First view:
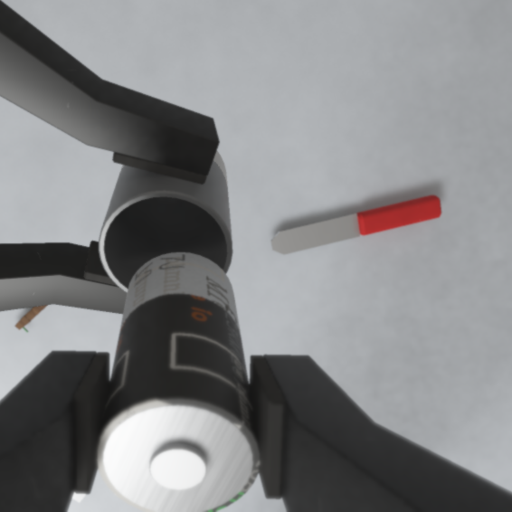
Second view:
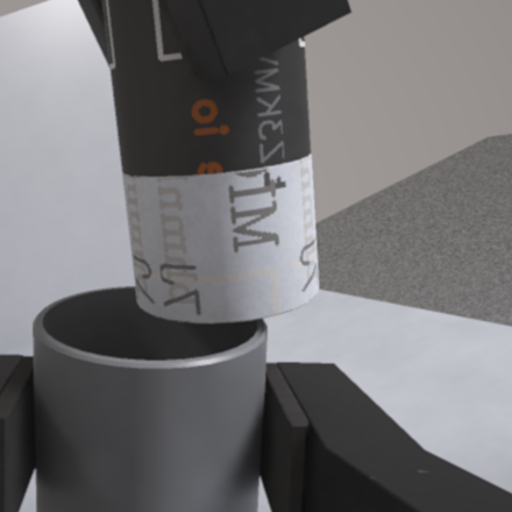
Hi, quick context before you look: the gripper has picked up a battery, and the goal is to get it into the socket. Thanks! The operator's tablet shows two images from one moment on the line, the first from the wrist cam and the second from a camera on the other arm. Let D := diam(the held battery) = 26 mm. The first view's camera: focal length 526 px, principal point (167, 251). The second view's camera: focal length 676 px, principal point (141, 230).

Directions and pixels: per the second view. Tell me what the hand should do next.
Tilt the battery's rear end 7° to the right, pivoting on its tip. Shift the battery 11 mm to the left and 8 mm nearer to the camera. Then guide it straight in.
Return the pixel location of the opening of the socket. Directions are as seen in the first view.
(165, 252)
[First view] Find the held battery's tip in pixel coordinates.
(180, 299)
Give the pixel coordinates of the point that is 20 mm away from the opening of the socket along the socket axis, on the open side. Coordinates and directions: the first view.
(158, 305)
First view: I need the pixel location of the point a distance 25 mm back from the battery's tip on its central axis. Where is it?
(179, 363)
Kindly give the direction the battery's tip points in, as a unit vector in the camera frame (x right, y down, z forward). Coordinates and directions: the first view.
[0.03, -0.43, 0.90]
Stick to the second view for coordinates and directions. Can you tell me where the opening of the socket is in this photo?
(150, 318)
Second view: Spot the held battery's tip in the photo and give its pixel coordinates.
(226, 293)
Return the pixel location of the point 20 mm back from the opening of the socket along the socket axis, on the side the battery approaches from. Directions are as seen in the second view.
(152, 171)
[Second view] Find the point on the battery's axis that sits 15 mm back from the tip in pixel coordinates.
(217, 191)
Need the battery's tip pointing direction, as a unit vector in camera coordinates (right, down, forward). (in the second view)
[0.11, 0.97, 0.21]
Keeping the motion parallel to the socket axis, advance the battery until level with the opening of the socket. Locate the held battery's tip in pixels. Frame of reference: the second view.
(226, 303)
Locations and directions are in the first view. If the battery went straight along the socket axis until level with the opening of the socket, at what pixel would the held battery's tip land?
(180, 295)
